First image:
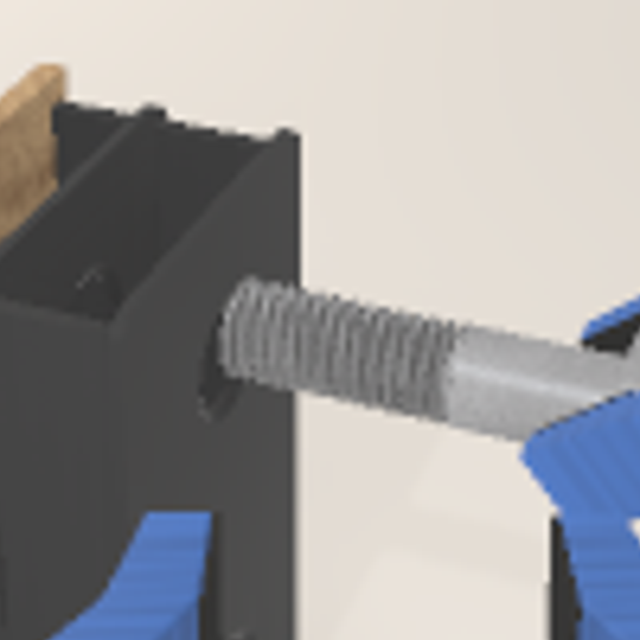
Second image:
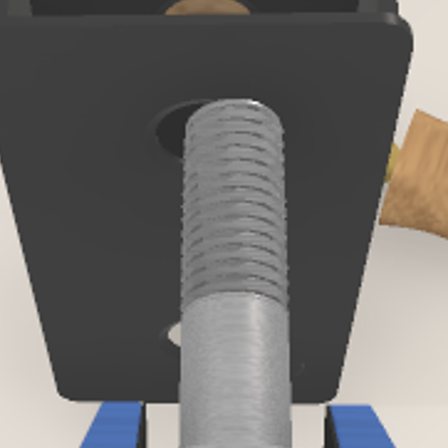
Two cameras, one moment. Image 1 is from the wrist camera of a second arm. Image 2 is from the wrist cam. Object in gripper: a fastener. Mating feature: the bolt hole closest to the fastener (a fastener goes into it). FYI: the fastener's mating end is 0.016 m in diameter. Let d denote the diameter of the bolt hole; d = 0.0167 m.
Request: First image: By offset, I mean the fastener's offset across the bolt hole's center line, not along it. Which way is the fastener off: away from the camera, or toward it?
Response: away

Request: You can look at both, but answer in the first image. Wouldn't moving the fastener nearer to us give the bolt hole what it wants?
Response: Yes

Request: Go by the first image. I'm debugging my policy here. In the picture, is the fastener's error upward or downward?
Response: Upward

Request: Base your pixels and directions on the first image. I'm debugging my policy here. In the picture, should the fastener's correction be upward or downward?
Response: Downward

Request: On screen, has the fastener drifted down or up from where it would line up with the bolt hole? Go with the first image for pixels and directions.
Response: Up
